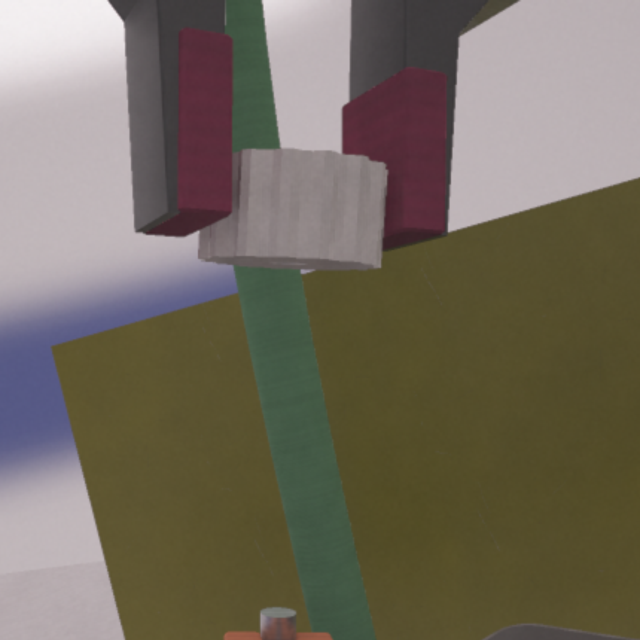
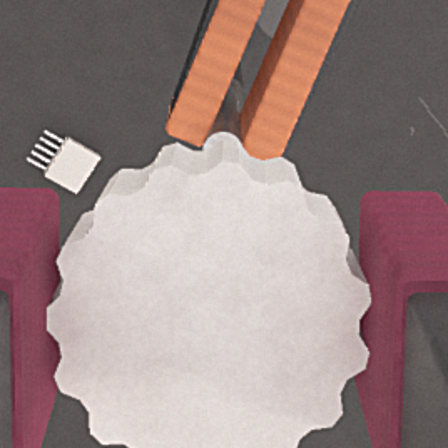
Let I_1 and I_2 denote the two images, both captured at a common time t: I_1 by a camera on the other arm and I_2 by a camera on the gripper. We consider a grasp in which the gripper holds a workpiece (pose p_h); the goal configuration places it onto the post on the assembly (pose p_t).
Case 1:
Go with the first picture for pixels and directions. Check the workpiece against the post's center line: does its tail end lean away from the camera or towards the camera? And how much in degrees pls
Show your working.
If it were straight, the workpiece would be seen about 98° from end-on
It's seen about 94° from end-on
Its tail end leans 98 - 94 = 4° towards the camera, so its leading end points away from the camera
=> Towards, 4°
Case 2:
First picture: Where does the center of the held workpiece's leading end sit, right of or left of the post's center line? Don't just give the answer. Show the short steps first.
Leading end at (288, 263), post at (278, 612)
Gap along the axis ≈ 59.0 mm
Pushed straight on, it lands at (285, 610)
Its miss has a component of 7.3 px right
Scale that way ≈ 5.9 px/mm
Offset = 7.3 / 5.9 = 1.2 mm
=> Right
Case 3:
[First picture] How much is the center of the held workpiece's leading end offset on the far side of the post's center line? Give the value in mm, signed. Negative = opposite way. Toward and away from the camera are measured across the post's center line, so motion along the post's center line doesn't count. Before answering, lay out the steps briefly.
The first picture: leading end at (288, 263), post at (278, 612)
The second picture: leading end at (211, 282), post at (222, 151)
Let g be the gap along the axis, d the offset away from the first picture's camera, and s the offset to the right in the first picture
s ≈ 1.2 mm
In the first picture it looks 57.1 mm out along the axis: 0.96 g + 0.28 d = 57.1
In the second picture it looks 13.8 mm out along the axis: 0.23 g + 0.85 d - 0.48 s = 13.8
Solving: g = 59.2 mm, d = 0.9 mm
=> 0.9
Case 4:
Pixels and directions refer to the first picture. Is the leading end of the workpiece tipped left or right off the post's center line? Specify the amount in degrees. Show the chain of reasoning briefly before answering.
Leading end at (288, 263)
10 mm back along its center line: (291, 203)
If it were straight, that would be at (288, 204)
The difference has a component of 3.1 px right
At about 5.98 px/mm, that's 3.1 / 5.98 = 0.5 mm
Its tail end leans asin(0.5 / 10) = 3° that way, so its leading end points left
=> Left, 3°
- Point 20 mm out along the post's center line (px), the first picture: (279, 494)
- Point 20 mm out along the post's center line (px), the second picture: (223, 184)
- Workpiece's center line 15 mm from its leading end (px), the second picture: (208, 320)
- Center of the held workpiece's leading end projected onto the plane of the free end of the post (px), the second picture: (211, 154)
